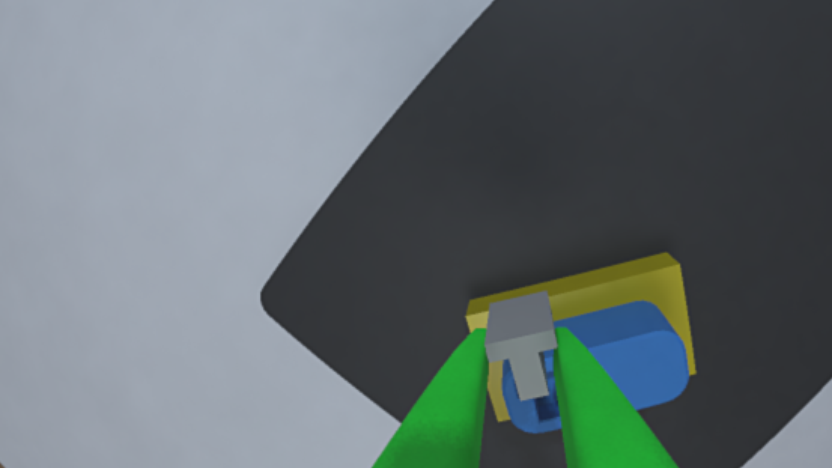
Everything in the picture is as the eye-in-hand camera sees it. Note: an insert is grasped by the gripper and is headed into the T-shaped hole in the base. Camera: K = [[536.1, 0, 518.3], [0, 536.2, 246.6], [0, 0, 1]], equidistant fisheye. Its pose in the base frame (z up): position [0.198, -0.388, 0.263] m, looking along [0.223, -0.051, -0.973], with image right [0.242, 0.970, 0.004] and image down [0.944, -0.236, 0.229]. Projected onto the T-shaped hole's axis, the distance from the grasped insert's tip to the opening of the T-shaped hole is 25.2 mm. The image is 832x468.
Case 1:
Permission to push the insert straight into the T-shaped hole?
Not yet. Move the insert 6 mm right and 44 mm to the far side. Then slide it straight in.
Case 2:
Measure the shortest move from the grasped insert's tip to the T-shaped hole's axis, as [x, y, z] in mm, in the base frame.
[44.6, -1.3, 0.0]
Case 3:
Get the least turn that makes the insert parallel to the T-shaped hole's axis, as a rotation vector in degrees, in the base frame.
[0, 0, 0]
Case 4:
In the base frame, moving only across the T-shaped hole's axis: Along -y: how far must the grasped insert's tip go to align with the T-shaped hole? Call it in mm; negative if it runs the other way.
1
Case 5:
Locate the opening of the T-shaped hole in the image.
(546, 397)
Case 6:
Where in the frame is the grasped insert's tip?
(525, 323)
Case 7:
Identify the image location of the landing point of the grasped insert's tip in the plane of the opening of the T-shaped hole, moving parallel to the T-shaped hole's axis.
(524, 300)
